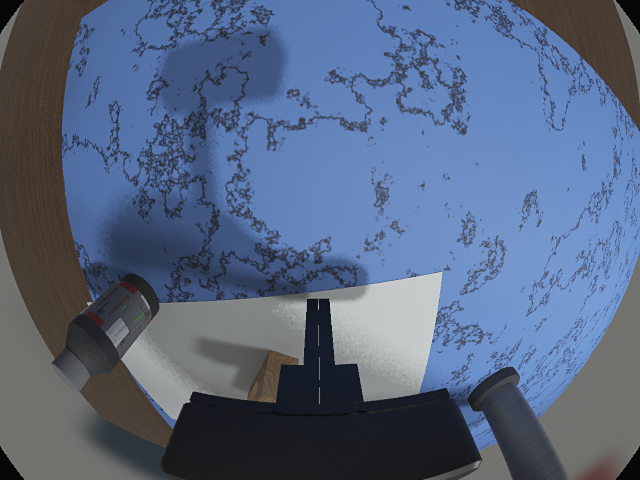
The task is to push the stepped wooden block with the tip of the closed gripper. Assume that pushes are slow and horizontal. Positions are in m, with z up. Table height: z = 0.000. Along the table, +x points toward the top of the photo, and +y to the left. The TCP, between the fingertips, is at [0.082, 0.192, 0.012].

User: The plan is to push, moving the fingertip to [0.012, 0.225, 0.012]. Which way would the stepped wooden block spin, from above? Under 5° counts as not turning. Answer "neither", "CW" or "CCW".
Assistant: neither
